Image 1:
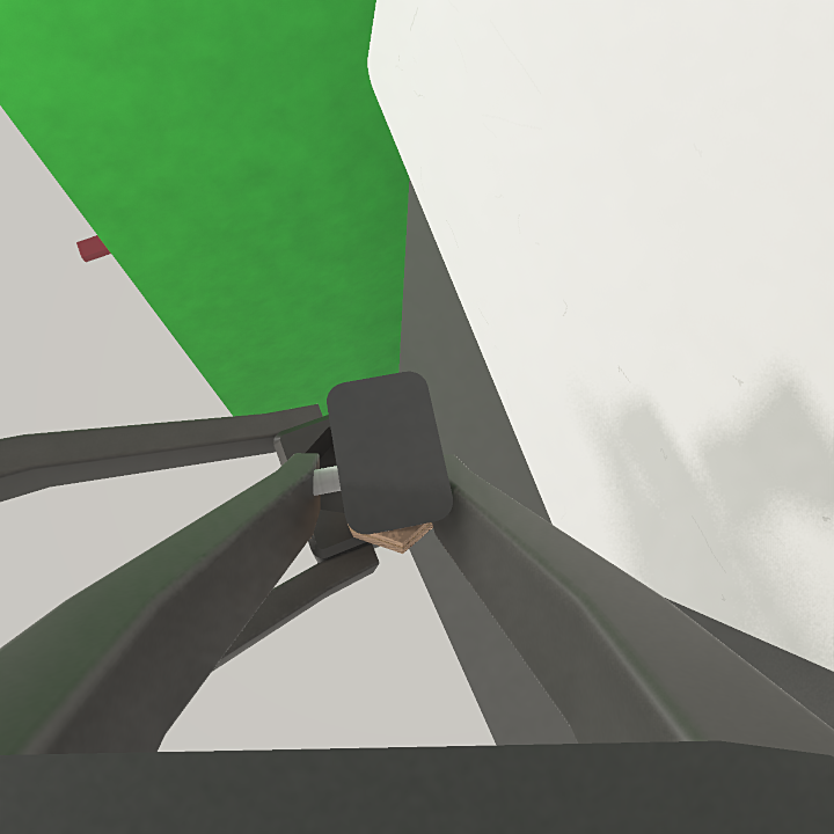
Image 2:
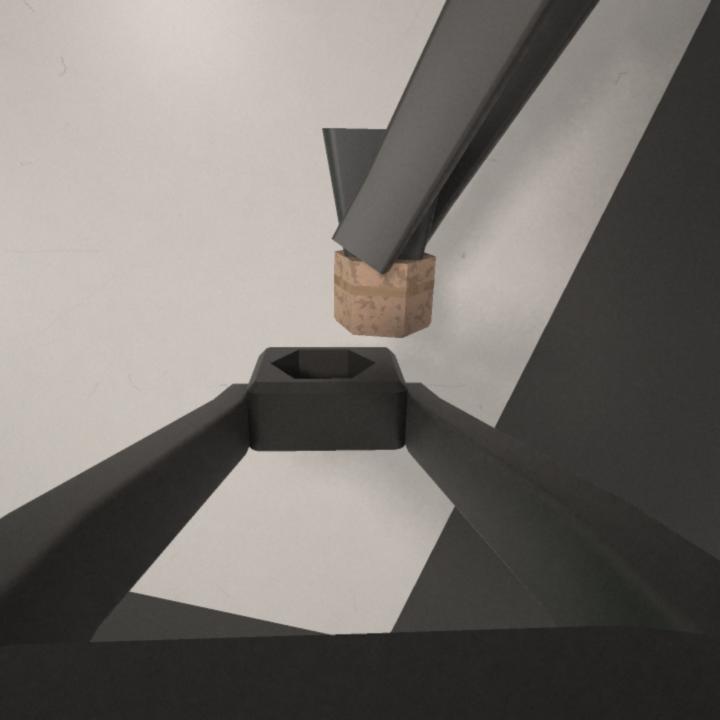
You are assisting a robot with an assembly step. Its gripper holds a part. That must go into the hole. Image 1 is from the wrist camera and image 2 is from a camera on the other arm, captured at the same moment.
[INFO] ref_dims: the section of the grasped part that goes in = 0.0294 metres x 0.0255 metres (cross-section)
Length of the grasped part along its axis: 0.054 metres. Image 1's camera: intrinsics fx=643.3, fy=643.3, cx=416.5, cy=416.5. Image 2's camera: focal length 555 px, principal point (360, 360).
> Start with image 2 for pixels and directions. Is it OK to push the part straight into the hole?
No. Tilt the part's back end 3.0 deg away from the viewer, pivoting on its tip. Roll it 11.1 deg anticlockwise, as seen from its back end. Shift the part 17.2 mm to the left and 9.5 mm toward the viewer. Then guide it straight in.
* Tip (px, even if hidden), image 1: (393, 504)
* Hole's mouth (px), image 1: (345, 470)
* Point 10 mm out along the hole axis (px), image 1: (343, 460)
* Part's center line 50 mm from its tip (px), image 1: (388, 454)
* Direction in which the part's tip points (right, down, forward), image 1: [-0.01, 0.34, 0.94]
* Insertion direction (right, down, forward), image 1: [-0.06, 0.37, 0.93]
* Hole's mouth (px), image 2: (323, 362)
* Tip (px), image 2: (381, 323)
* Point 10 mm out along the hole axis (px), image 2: (323, 329)
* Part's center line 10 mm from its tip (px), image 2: (383, 291)
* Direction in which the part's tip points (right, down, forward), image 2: [-0.02, 0.93, 0.36]
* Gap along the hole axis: 9.5 mm
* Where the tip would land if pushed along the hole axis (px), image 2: (380, 353)
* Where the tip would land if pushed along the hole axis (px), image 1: (392, 511)
